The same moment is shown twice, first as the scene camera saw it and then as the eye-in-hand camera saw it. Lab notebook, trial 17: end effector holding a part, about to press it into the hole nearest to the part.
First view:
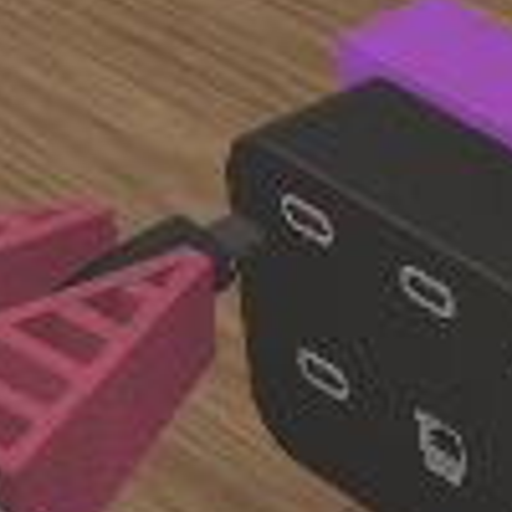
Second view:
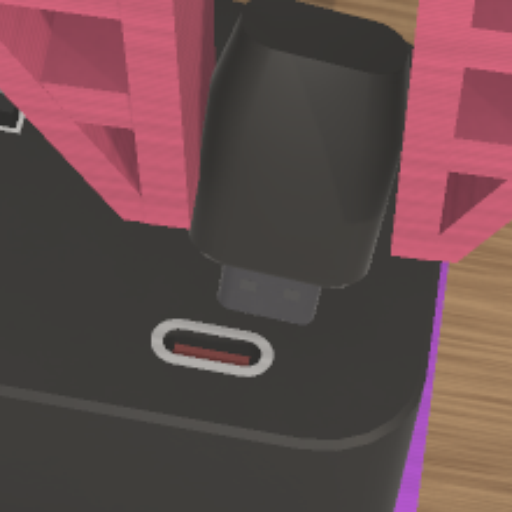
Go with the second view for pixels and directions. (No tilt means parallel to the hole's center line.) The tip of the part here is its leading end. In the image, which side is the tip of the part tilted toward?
Left
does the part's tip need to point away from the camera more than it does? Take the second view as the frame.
yes
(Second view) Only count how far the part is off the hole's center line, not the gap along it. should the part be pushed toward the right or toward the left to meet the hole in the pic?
toward the left
